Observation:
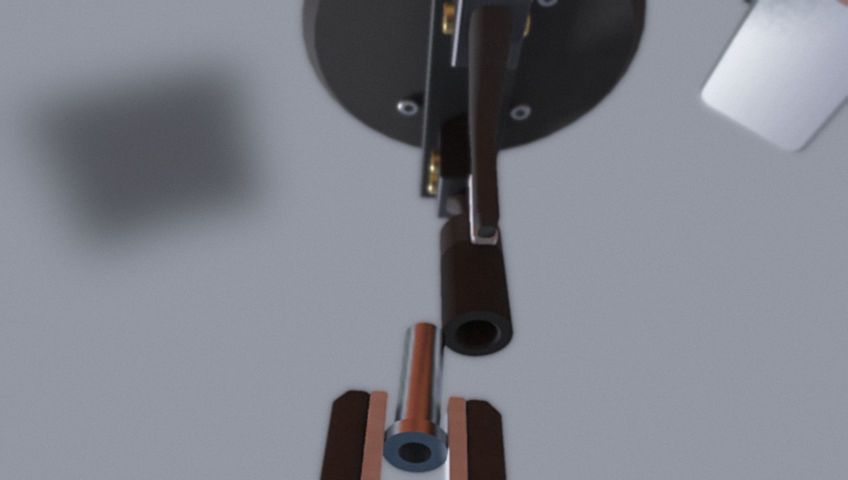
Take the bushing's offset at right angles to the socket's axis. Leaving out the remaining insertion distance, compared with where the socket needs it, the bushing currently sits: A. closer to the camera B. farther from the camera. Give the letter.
A

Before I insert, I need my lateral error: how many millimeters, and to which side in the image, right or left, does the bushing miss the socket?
8.2 mm, left

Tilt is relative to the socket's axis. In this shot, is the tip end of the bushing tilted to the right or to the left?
It's tilted to the right.

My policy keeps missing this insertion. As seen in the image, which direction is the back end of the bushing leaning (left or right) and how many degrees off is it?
Left, 3 degrees

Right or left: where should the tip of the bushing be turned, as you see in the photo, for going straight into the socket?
left

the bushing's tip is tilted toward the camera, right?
no

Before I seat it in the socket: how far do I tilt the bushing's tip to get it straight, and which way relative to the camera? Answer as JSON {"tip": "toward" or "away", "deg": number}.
{"tip": "toward", "deg": 7}

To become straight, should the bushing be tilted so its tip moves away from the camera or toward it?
It should be tilted so its tip moves toward the camera.
